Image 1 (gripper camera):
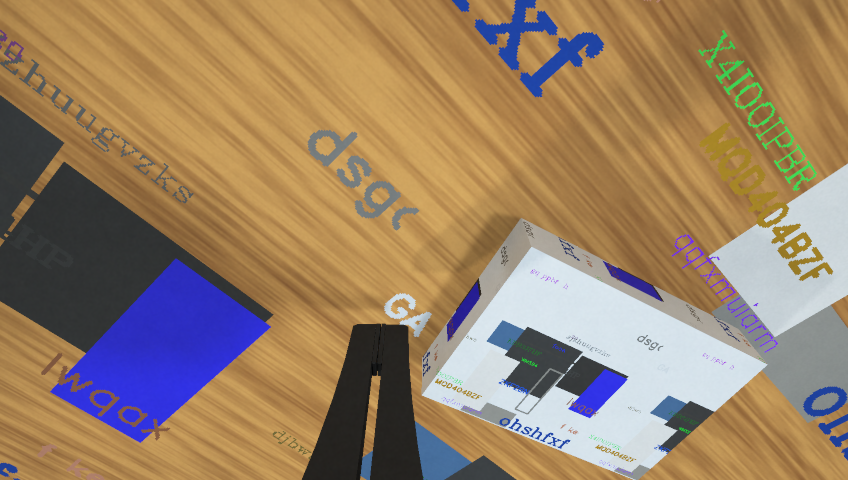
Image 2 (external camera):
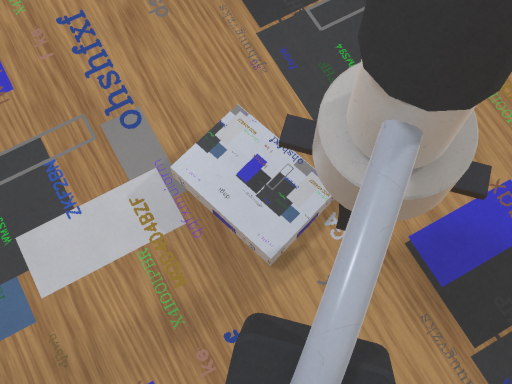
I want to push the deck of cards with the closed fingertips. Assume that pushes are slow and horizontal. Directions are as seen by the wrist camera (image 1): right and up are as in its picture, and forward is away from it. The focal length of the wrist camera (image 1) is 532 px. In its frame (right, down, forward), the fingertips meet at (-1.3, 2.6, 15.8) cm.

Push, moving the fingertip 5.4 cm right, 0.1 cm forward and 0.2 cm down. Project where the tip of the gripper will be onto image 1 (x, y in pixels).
(561, 335)

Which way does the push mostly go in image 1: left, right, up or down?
right

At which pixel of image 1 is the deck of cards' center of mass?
(584, 361)

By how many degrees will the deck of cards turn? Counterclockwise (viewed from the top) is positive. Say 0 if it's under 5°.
-14

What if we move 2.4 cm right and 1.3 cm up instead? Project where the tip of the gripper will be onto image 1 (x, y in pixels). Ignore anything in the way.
(462, 286)

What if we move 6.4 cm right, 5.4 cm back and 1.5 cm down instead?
(688, 452)
